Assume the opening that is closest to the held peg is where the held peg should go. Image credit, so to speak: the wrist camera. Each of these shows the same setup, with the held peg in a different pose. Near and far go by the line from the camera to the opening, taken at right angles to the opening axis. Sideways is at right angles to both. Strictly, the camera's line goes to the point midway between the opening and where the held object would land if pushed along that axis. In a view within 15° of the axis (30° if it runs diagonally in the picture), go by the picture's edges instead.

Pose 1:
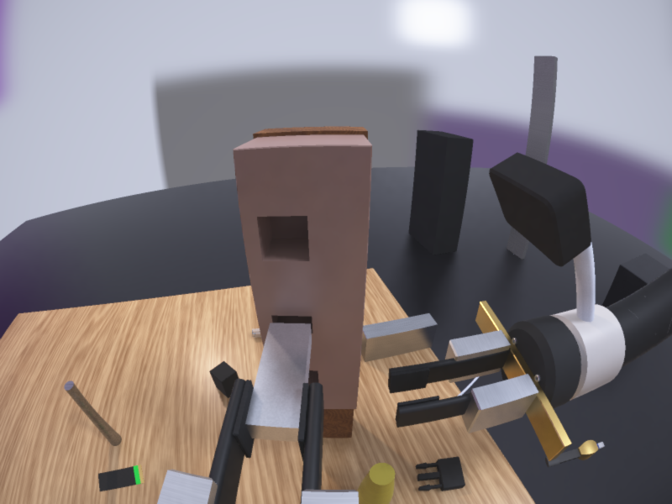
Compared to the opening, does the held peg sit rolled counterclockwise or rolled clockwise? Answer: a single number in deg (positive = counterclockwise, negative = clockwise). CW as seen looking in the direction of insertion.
0
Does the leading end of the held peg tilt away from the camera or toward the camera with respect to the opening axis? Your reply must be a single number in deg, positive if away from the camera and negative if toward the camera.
0
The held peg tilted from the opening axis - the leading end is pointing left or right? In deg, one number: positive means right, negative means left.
0
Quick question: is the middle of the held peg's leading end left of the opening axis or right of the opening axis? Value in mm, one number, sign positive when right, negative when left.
0.0

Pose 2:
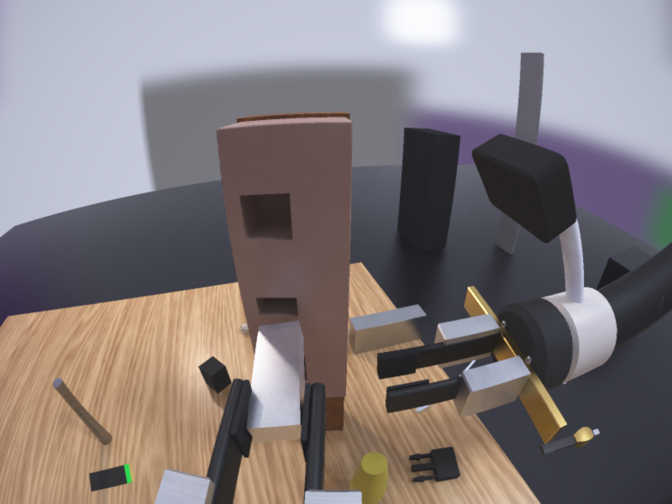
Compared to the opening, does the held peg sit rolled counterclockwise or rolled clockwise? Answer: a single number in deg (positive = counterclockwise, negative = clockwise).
8
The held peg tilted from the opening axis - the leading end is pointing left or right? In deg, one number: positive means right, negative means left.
-3
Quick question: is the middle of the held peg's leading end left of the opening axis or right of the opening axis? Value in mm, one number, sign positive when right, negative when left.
4.1

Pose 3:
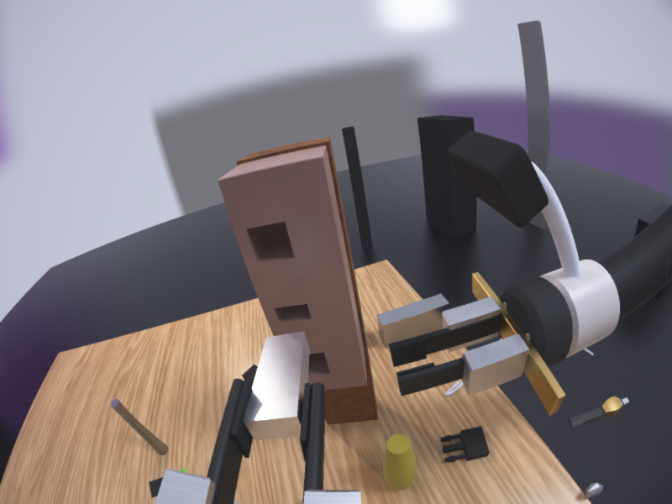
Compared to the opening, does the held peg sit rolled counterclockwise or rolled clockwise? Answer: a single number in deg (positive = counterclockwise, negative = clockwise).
1
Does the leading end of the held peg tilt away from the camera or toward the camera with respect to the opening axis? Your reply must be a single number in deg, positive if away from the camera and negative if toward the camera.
11
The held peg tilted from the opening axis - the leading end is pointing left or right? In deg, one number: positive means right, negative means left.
0
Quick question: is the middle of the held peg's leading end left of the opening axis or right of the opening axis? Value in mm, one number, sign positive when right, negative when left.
0.2

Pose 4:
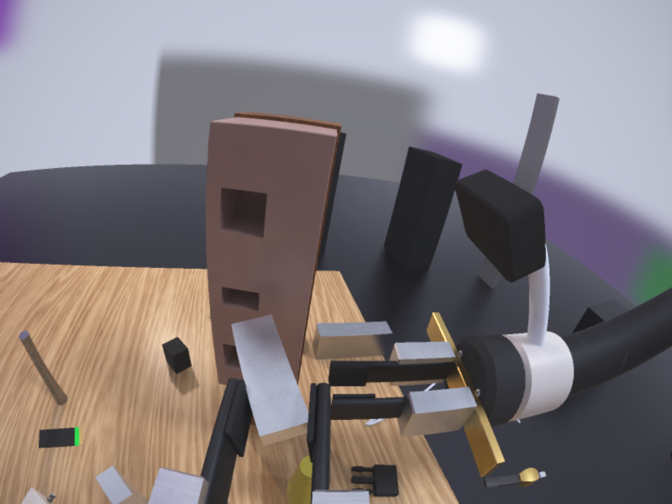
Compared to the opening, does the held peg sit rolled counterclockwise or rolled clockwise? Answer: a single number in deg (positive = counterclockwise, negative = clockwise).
10
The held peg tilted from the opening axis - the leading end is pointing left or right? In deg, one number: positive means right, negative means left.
-24
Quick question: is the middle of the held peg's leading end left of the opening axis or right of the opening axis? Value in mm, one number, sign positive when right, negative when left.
11.1

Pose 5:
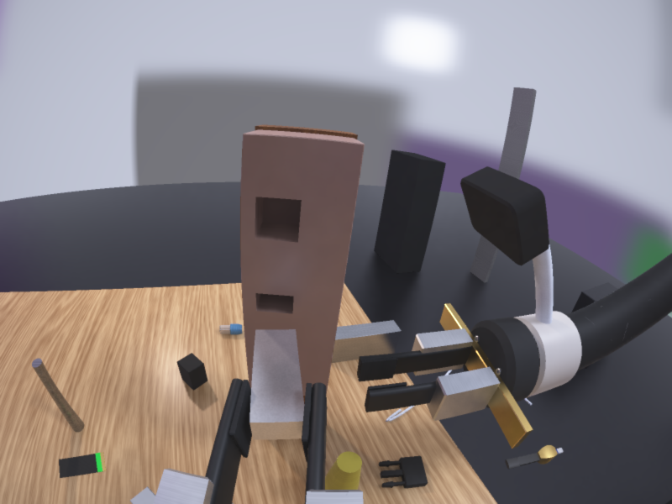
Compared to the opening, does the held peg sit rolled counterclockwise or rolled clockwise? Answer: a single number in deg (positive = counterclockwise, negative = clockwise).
2
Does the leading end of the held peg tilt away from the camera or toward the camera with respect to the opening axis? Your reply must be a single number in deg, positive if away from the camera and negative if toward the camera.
5
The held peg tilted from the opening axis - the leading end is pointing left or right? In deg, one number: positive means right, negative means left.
-5
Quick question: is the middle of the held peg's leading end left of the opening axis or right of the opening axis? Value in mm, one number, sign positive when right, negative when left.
3.5

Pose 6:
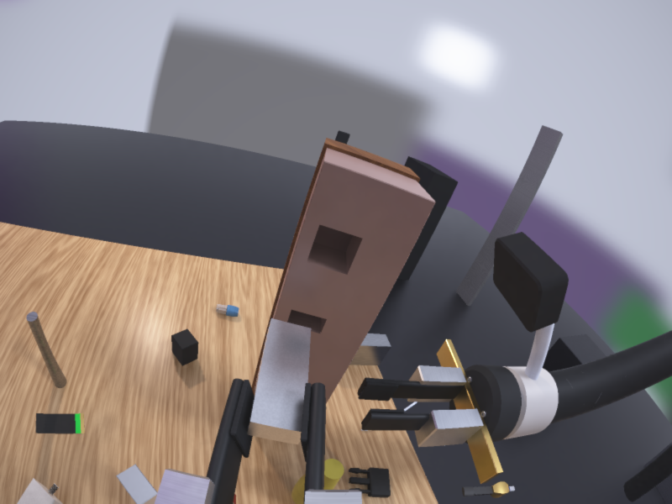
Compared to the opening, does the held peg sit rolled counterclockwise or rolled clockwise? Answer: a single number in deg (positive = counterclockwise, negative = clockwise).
0
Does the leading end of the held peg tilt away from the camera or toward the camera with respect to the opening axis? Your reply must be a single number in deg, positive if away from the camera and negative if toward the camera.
0
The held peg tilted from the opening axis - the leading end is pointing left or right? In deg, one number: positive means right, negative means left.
-1
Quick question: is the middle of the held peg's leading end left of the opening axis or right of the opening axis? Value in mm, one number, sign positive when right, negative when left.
-8.3

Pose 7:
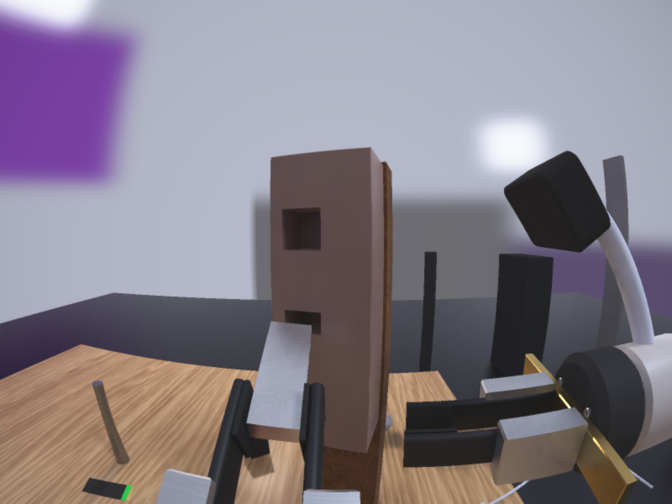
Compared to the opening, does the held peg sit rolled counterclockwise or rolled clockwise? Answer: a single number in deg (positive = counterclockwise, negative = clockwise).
-10
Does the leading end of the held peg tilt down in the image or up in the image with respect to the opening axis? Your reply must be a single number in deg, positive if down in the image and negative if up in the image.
-25
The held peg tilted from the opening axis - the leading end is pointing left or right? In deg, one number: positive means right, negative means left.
-15
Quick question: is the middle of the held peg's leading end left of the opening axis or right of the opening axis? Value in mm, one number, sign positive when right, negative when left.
-2.0

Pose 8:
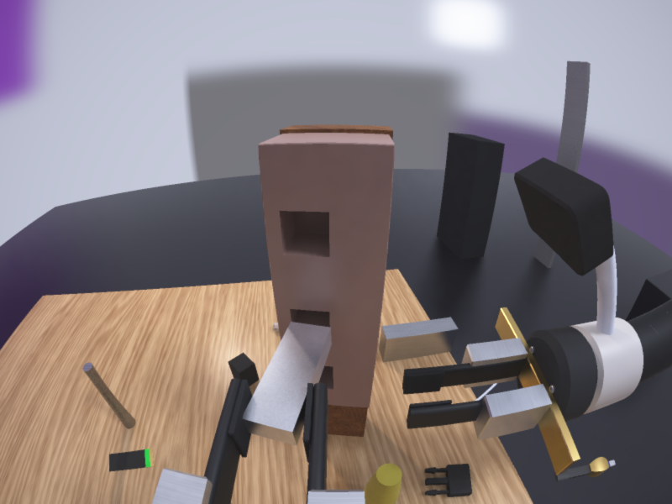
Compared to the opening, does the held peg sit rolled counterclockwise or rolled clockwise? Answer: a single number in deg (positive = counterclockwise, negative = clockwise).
2
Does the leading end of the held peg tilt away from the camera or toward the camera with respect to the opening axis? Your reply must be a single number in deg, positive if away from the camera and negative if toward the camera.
-2
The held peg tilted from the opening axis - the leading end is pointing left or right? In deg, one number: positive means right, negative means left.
6
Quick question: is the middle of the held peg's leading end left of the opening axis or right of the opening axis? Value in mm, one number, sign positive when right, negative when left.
2.3
